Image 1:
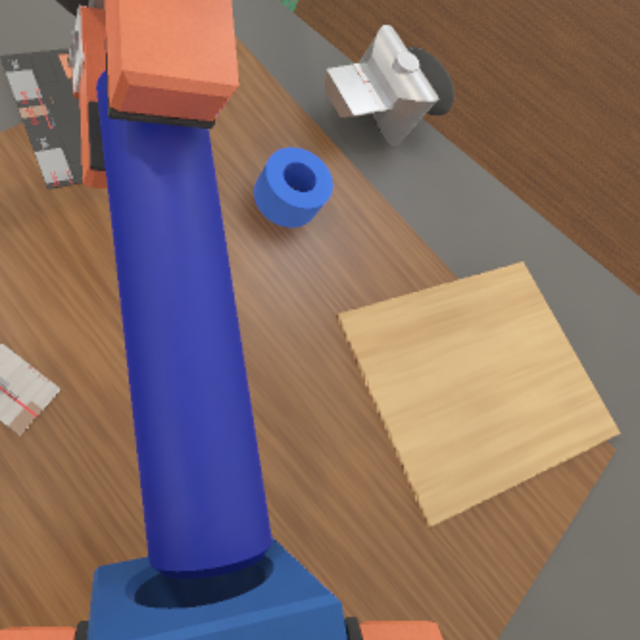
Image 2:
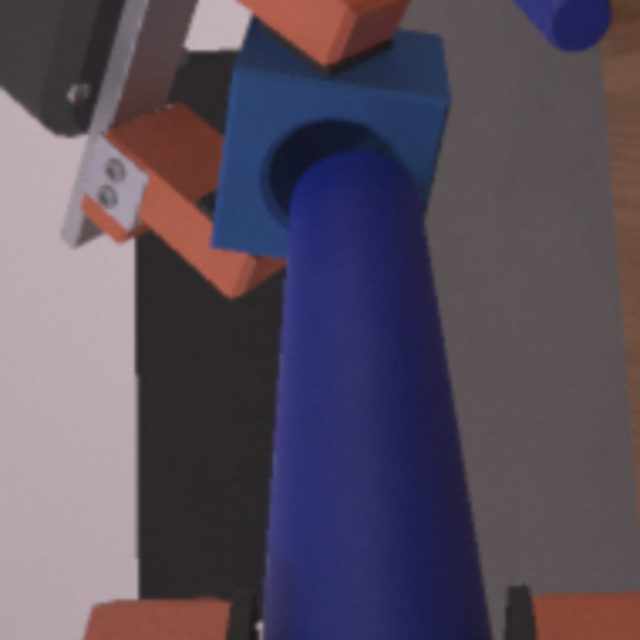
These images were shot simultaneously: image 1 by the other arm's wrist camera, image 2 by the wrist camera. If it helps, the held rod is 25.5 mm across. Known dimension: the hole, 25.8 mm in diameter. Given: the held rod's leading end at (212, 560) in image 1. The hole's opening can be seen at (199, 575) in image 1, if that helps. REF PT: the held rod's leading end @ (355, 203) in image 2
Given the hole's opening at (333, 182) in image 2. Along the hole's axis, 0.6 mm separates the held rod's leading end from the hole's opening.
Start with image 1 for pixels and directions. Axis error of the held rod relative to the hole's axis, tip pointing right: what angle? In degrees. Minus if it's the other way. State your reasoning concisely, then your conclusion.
Tip at (212, 560)
50 mm back along its center line: (180, 320)
If it were straight, that would be at (183, 318)
The difference has a component of 3.0 px left
At about 4.54 px/mm, that's 3.0 / 4.54 = 0.7 mm
Its tail end leans asin(0.7 / 50) = 1° that way, so its tip points right
Answer: 1
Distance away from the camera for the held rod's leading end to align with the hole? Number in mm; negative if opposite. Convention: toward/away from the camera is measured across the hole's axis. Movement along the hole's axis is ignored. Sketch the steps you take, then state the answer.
Image 1: tip at (212, 560), hole at (199, 575)
Image 2: tip at (355, 203), hole at (333, 182)
Let g be the gap along the axis, d the offset away from image 1's camera, and s the offset to the right in image 1
s ≈ 2.8 mm
In image 1 it looks 2.3 mm out along the axis: 0.95 g + 0.32 d = 2.3
In image 2 it looks 4.7 mm across the axis (right is positive): 0.98 d - 0.2 s = 4.7
Solving: g = 0.6 mm, d = 5.4 mm
Answer: -5.4
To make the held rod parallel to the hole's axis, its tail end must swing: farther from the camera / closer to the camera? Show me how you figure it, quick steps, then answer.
If it were straight, the held rod would be seen about 73° from end-on
It's seen about 75° from end-on
Its tail end leans 75 - 73 = 2° farther from the camera, so its tip points closer to the camera
Answer: Closer
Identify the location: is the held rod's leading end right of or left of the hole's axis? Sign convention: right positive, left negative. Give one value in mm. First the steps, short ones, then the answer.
Tip at (212, 560), hole at (199, 575)
Gap along the axis ≈ 0.6 mm
Pushed straight in, it lands at (212, 563)
Its miss has a component of 14.3 px right
Scale that way ≈ 5.04 px/mm
Offset = 14.3 / 5.04 = 2.8 mm
Answer: 2.8
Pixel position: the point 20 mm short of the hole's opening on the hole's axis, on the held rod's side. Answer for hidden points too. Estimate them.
(187, 469)
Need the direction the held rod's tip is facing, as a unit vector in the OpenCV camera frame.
[0.15, 0.97, -0.20]
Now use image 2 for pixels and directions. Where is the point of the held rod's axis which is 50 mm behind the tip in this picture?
(364, 389)
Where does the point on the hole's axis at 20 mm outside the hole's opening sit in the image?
(328, 242)
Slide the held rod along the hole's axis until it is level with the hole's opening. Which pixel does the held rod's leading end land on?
(355, 201)
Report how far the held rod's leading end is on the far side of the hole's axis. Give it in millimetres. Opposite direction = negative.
4.0
